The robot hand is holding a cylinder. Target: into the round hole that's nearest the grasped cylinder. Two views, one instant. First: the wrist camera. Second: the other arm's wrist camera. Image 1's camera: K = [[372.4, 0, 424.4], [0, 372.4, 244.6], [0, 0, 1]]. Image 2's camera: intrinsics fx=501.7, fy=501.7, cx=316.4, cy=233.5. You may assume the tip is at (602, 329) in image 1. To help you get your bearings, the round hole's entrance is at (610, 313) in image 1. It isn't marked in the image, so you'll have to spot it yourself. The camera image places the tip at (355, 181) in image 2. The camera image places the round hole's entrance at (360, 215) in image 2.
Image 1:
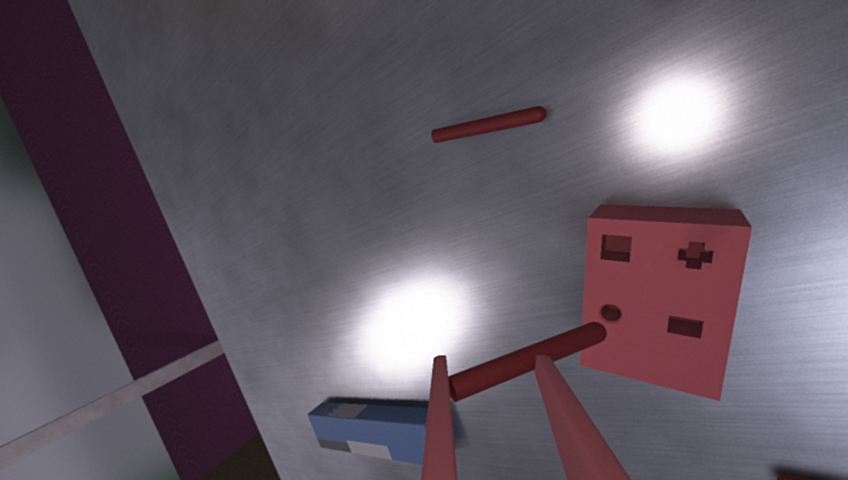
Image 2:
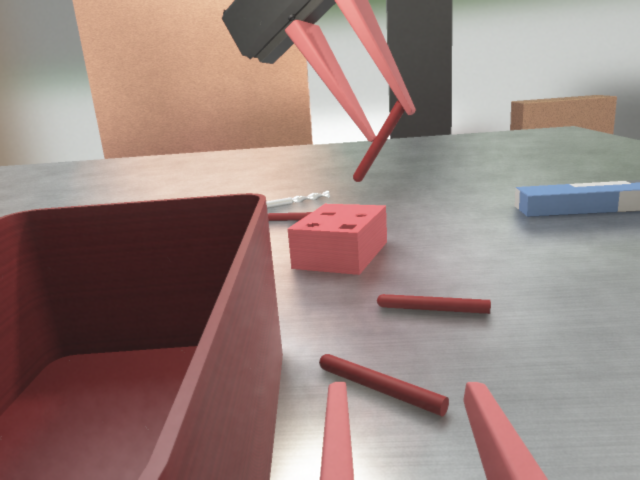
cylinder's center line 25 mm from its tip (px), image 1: (543, 353)
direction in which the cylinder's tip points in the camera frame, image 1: [0.91, -0.21, 0.36]
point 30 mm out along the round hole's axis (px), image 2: (358, 171)
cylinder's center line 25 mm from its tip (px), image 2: (375, 148)
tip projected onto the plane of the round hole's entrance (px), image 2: (357, 217)
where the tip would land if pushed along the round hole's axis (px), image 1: (613, 300)
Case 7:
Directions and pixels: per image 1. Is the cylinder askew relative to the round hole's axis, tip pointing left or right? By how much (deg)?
32° right
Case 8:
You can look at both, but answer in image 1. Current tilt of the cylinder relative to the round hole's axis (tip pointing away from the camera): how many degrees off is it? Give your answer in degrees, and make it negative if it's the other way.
-10
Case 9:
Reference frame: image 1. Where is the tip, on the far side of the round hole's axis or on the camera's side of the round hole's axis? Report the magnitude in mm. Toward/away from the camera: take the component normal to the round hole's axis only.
5.8 mm to the camera's side
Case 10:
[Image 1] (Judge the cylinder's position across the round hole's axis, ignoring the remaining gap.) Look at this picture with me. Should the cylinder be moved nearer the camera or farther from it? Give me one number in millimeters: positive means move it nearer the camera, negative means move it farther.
-5.8 mm
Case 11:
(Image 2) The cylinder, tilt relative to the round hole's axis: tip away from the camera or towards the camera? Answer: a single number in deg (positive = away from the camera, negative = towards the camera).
10
